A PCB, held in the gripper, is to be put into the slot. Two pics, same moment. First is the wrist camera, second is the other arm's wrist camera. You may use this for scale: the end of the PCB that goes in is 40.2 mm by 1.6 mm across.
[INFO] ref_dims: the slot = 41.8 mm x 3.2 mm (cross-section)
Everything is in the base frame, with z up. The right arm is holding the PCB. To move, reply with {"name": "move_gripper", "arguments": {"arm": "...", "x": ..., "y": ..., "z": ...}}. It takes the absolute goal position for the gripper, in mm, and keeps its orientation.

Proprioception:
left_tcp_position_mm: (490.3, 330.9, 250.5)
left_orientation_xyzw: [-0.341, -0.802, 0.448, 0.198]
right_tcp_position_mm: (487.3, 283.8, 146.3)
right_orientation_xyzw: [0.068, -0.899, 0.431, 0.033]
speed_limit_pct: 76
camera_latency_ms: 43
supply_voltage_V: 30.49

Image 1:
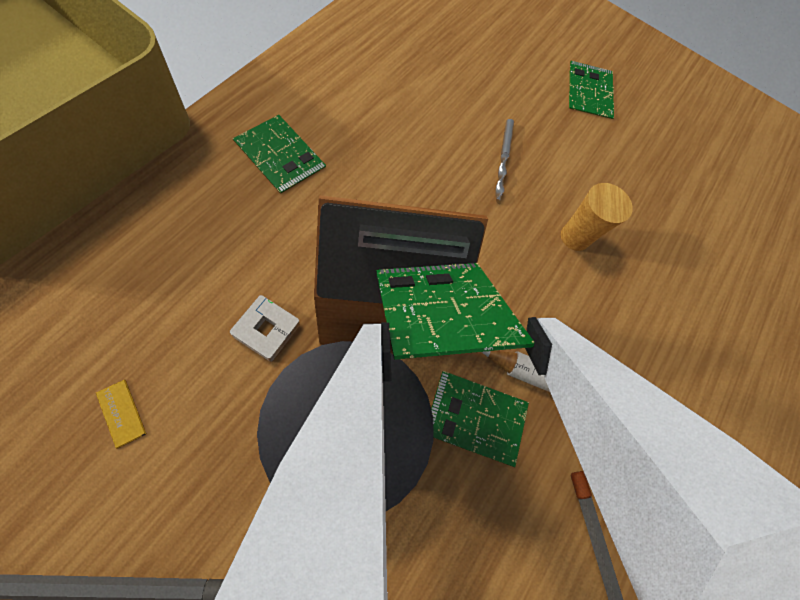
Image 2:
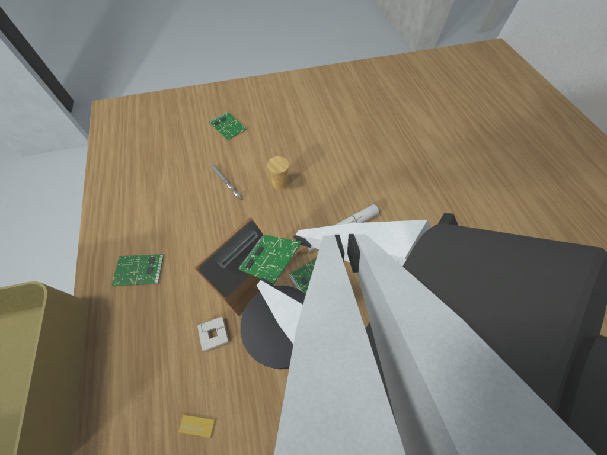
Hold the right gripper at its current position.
{"name": "move_gripper", "arguments": {"arm": "right", "x": 487.3, "y": 283.8, "z": 146.3}}

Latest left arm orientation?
[-0.341, -0.802, 0.448, 0.198]
